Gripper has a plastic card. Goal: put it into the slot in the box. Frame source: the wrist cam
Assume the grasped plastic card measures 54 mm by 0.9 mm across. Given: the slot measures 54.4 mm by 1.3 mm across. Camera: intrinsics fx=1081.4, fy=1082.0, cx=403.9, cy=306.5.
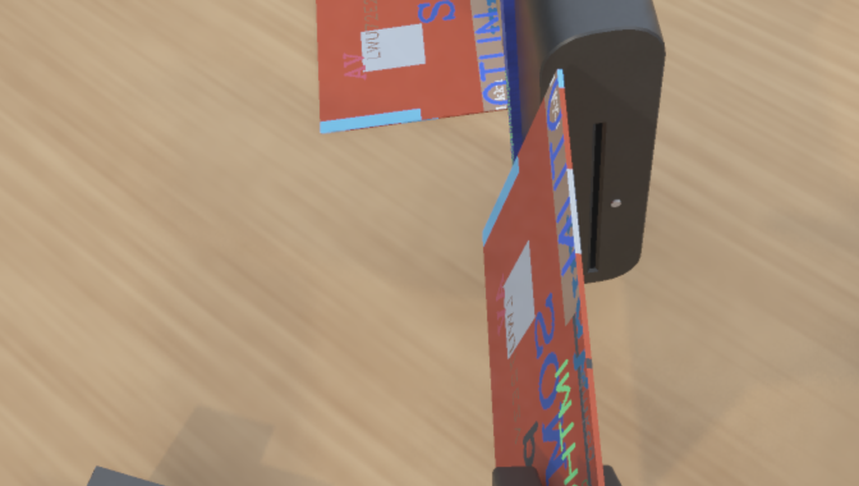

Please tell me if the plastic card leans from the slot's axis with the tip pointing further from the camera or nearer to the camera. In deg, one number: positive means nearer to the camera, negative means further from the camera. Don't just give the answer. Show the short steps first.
If it were straight, the plastic card would be seen about 55° from end-on
It's seen about 56° from end-on
Its tail end leans 56 - 55 = 1° further from the camera, so its tip points nearer to the camera
Answer: 1
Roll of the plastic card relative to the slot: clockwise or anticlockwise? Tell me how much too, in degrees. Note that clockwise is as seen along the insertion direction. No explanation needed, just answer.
clockwise, 17°
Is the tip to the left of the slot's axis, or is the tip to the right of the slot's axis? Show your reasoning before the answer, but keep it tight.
Tip at (517, 159), slot at (595, 205)
Gap along the axis ≈ 1.6 mm
Pushed straight in, it lands at (516, 152)
Its miss has a component of 67.6 px to the left
Scale that way ≈ 5.11 px/mm
Offset = 67.6 / 5.11 = 13.2 mm
Answer: left
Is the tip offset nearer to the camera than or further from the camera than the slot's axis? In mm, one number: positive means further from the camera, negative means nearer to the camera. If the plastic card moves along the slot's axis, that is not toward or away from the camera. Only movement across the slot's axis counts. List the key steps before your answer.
Tip at (517, 159), slot at (595, 205)
Gap along the axis ≈ 1.6 mm
Pushed straight in, it lands at (516, 152)
Its miss has a component of 68.1 px nearer to the camera
Scale that way ≈ 2.83 px/mm
Offset = 68.1 / 2.83 = 24.1 mm
Answer: -24.1
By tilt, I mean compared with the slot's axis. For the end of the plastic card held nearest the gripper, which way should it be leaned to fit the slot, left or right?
right
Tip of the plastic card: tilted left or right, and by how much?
Right by 5°
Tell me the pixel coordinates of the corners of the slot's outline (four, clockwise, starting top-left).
(596, 128), (603, 127), (595, 268), (590, 269)
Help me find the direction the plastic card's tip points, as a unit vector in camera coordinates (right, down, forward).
[-0.02, -0.90, 0.45]
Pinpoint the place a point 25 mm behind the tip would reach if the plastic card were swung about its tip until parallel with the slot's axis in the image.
(538, 273)
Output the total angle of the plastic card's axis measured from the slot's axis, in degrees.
5°
